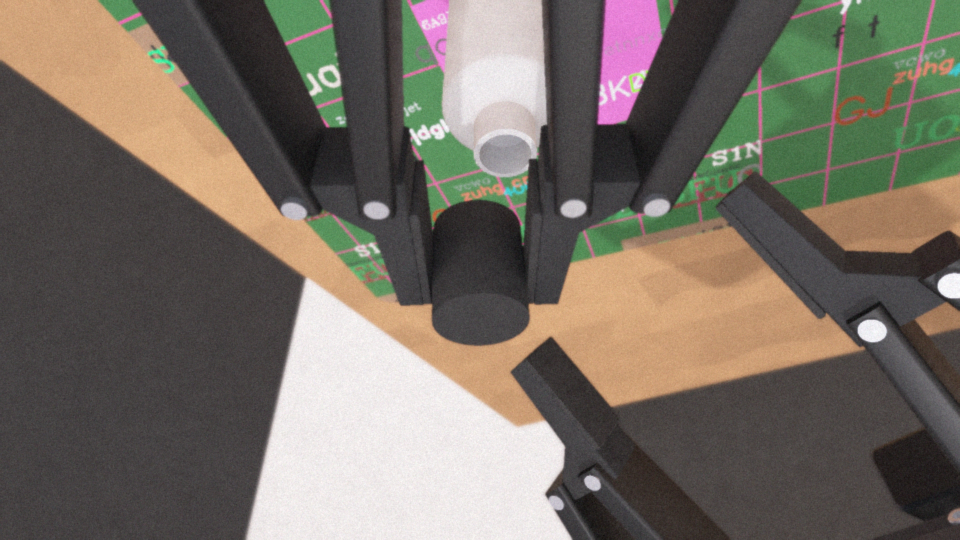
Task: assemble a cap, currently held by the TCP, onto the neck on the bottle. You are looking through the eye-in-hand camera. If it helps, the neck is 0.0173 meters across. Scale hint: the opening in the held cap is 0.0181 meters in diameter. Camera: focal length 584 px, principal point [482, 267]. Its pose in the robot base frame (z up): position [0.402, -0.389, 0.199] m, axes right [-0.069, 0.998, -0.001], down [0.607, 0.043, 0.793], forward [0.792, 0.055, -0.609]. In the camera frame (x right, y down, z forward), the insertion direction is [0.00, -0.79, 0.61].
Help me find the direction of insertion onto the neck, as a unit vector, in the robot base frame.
[0.00, 0.00, -1.00]

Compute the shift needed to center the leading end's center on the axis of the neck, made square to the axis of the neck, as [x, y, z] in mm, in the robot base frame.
[-3.0, 7.4, 0.0]

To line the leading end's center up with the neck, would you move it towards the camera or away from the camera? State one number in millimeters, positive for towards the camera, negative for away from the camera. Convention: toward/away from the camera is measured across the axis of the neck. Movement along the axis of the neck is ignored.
2

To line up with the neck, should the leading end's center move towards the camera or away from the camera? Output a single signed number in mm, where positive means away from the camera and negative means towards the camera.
-2

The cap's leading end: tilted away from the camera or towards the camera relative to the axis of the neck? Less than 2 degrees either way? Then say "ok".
ok

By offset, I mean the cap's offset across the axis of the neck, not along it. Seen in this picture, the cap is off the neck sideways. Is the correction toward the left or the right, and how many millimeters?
Toward the right, 8 mm

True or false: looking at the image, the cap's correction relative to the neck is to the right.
True

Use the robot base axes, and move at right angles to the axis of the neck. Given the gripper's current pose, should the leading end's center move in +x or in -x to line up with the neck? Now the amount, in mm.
-x, 3 mm

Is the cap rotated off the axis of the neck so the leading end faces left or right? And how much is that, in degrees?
left, 2 degrees

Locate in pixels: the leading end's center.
[476, 229]

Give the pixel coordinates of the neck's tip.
[505, 154]

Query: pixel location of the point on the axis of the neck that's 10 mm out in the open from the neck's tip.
[506, 180]

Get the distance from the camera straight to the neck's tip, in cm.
16.2 cm

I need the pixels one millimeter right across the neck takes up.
3.7

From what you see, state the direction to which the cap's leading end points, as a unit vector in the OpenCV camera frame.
[-0.04, -0.79, 0.61]

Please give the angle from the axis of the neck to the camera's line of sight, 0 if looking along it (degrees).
42 degrees

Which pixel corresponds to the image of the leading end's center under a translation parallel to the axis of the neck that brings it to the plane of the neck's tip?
[477, 161]

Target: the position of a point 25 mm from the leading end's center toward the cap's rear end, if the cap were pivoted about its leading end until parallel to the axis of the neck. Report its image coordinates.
[476, 313]

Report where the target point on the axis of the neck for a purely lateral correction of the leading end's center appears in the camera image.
[507, 222]

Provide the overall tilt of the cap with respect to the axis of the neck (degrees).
2 degrees
